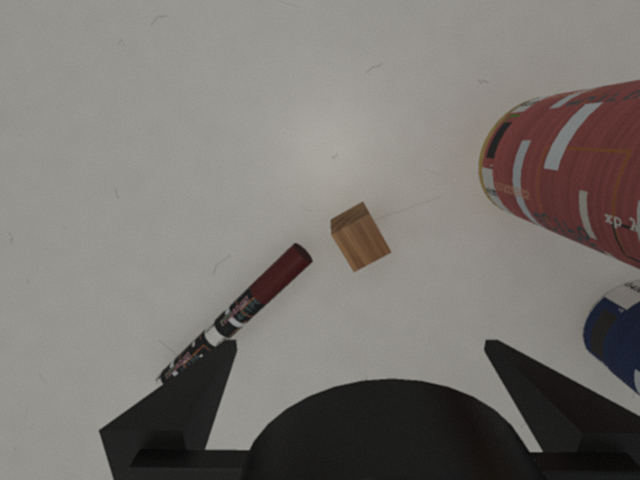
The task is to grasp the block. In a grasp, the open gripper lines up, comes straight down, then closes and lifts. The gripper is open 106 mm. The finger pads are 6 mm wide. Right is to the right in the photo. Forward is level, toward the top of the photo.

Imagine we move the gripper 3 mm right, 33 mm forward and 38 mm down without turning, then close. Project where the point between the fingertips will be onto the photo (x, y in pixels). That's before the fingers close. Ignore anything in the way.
(361, 243)

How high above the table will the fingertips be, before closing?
36 mm

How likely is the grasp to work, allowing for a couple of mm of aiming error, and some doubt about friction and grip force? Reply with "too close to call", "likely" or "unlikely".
unlikely
